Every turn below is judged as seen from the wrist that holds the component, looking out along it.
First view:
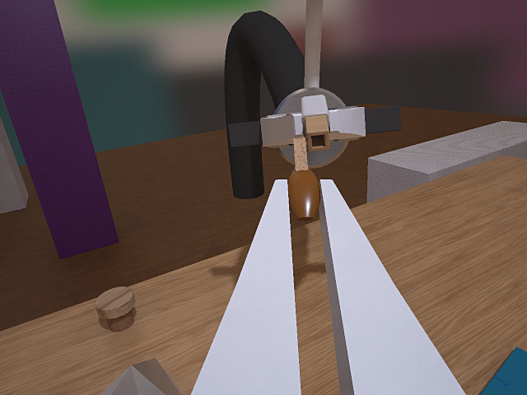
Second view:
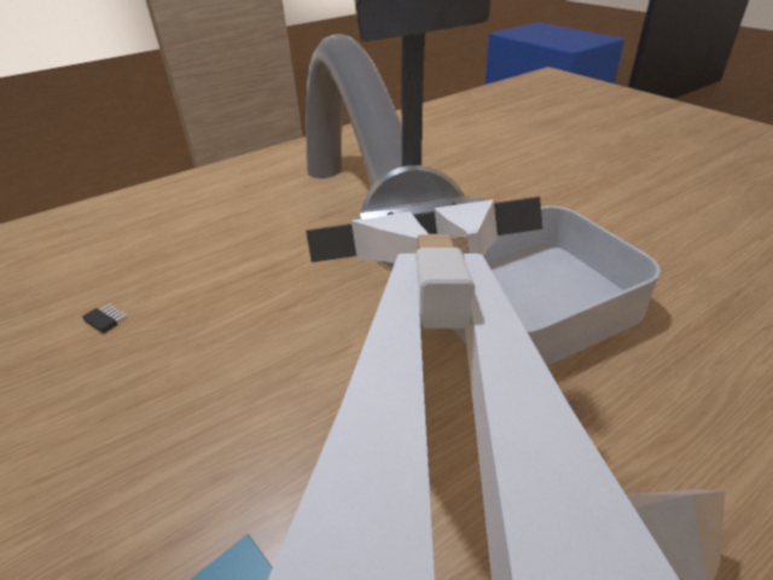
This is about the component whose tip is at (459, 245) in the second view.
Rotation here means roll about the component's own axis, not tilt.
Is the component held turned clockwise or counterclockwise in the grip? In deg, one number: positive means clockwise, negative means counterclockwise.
-6
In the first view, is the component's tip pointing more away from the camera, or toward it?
away
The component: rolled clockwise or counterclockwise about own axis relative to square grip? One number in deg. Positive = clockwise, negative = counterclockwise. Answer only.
-6
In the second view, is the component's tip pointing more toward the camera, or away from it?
toward
